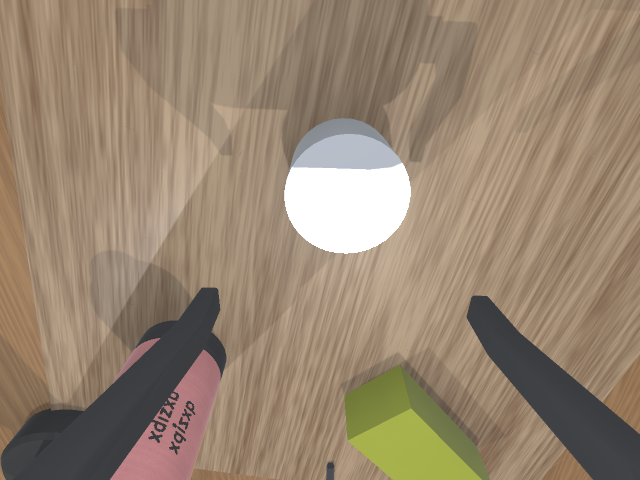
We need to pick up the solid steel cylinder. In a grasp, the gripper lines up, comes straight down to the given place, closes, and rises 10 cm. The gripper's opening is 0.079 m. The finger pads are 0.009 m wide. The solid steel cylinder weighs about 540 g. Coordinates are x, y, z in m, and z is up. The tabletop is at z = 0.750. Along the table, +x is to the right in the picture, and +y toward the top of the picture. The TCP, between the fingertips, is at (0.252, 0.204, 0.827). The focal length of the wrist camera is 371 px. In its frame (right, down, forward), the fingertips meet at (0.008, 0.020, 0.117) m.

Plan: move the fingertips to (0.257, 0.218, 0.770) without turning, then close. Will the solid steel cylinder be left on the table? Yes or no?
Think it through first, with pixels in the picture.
Open fingertips: (258, 196) and (438, 202)
Their height above the table: 0.020 m
Way in: clear.
The fingers overlap it by 0.018 m from their tips.
Width at the pads: 0.047 m
Once gripped, the pads press on it about 10° from head-on.
Weight: about 540 g
Center of mass: (344, 183), 0.007 m horizontally from the middle of where it's gripped
The pads can hold that.
Answer: No

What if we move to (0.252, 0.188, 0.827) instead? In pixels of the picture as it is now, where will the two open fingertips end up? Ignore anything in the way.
(225, 340) and (460, 347)

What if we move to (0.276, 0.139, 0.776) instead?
(304, 346) and (456, 350)
